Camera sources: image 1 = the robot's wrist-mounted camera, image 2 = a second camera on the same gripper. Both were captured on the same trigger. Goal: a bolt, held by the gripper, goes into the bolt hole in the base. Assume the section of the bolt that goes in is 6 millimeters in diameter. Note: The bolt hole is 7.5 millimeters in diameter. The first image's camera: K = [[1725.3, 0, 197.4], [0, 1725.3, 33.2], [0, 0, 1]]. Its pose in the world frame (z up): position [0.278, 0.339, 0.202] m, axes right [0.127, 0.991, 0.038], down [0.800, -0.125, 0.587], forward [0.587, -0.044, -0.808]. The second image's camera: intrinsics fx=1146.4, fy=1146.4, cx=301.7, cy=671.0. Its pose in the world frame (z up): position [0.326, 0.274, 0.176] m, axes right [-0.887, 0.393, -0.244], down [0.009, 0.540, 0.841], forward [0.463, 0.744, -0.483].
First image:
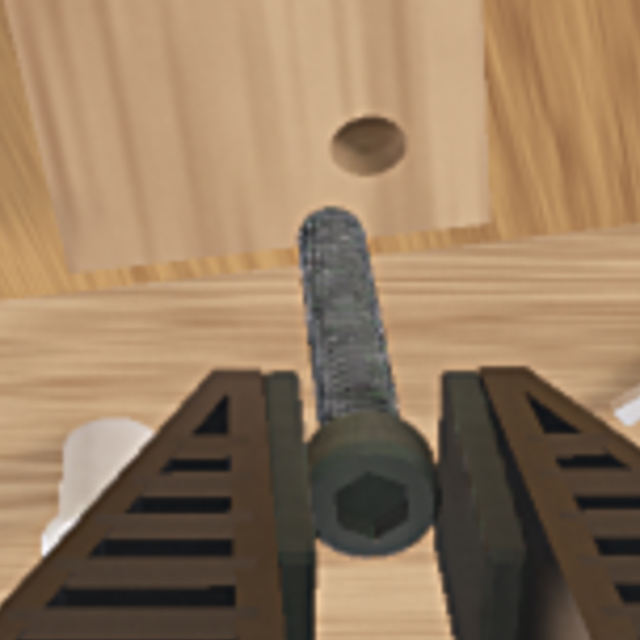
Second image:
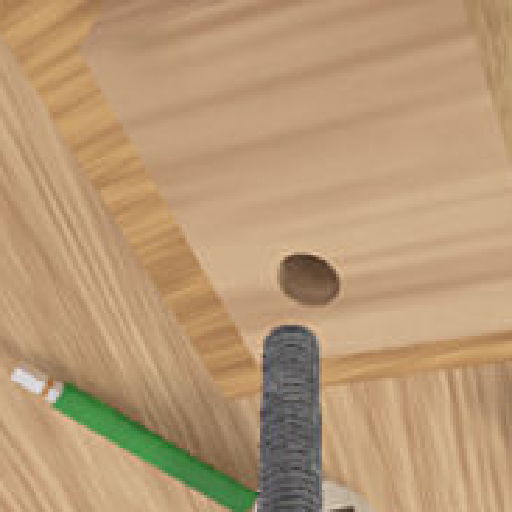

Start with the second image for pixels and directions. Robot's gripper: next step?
Tilt the bolt's back end 12° left and 10° to the far side, pivoting on its tip. Shift the bolt 0.1 cm left and 0.7 cm to the far side. Then guide it straight in.
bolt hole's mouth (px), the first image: (368, 146)
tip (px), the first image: (331, 235)
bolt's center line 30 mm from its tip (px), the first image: (361, 434)
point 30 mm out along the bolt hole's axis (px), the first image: (411, 382)
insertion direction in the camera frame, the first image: [-0.04, -0.59, 0.81]
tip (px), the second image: (291, 346)
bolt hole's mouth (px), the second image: (308, 280)
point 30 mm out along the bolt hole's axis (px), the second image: (236, 482)
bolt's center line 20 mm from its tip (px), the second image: (290, 486)
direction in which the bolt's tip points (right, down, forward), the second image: [0.00, -0.81, 0.59]
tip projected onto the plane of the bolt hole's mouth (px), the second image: (329, 237)
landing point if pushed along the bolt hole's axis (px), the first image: (313, 114)
